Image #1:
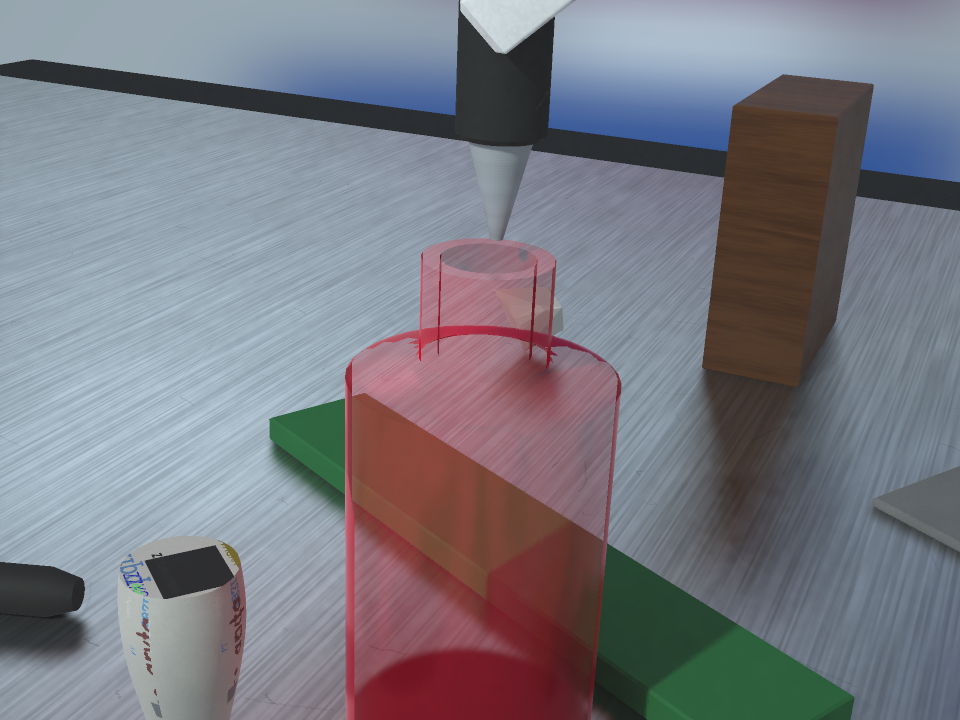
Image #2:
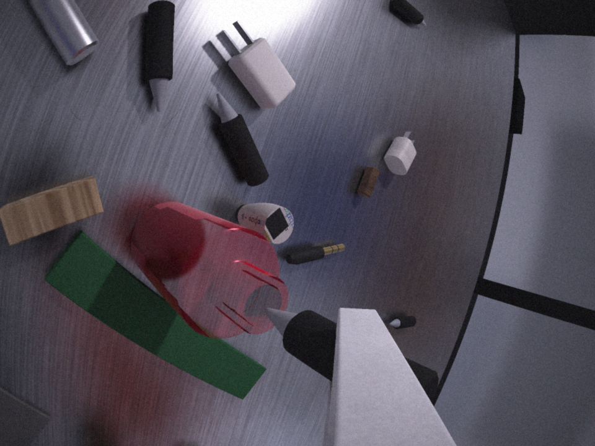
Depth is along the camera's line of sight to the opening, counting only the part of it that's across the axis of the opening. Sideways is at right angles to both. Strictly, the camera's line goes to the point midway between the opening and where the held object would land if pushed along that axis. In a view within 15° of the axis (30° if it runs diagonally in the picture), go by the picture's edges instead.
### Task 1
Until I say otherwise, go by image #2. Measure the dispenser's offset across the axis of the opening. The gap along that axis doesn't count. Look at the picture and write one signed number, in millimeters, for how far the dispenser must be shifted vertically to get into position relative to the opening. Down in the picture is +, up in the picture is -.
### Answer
-0.8 mm
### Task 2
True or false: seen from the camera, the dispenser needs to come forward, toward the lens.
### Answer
False
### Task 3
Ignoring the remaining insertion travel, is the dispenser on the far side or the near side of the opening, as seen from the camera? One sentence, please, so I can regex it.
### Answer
It is on the near side.
